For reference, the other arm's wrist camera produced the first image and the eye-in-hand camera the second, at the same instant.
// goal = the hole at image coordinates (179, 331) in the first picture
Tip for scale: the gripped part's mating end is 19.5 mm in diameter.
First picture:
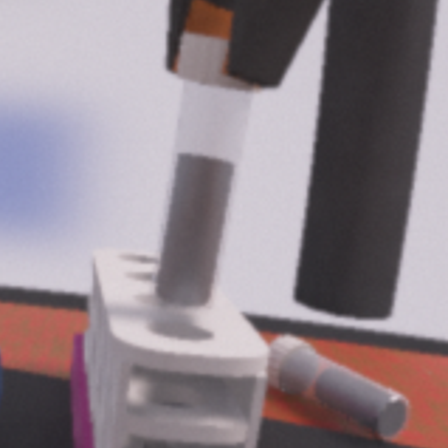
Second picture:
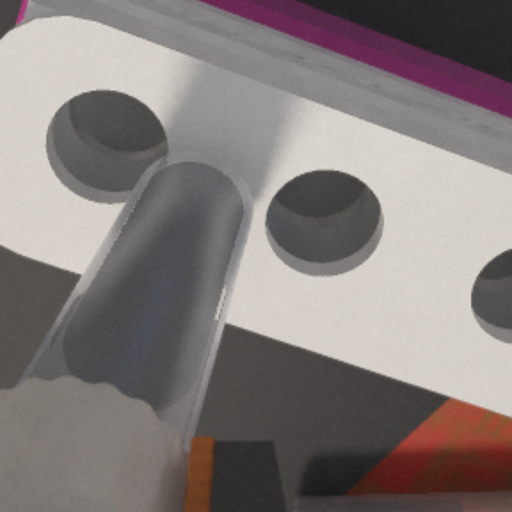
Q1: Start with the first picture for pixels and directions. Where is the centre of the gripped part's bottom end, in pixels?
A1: (181, 301)
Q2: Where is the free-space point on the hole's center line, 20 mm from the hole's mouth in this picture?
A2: (188, 261)
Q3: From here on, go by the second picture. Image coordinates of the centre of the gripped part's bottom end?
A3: (194, 205)
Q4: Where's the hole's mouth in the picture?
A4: (107, 148)
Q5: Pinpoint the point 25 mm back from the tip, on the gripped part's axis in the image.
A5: (162, 280)
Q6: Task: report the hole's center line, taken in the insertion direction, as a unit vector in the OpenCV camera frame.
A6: [0.00, -0.36, 0.93]
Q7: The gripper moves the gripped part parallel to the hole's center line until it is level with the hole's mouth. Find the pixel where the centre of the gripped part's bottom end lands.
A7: (197, 192)
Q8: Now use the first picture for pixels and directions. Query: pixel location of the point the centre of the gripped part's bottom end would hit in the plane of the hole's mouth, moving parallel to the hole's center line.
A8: (179, 317)
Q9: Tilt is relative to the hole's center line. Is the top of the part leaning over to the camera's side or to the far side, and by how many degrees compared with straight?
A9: To the camera's side, 5 degrees.
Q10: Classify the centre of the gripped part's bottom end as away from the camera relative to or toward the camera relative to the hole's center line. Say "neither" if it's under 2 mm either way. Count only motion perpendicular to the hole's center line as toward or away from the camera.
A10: Away
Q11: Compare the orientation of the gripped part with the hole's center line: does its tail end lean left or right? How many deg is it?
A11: Right, 3°
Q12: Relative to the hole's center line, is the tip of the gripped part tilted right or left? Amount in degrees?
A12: Left, 3°
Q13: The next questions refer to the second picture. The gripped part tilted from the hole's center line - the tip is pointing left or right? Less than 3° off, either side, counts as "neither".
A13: Right
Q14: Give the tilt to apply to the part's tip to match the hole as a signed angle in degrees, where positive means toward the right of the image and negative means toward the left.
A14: -6°
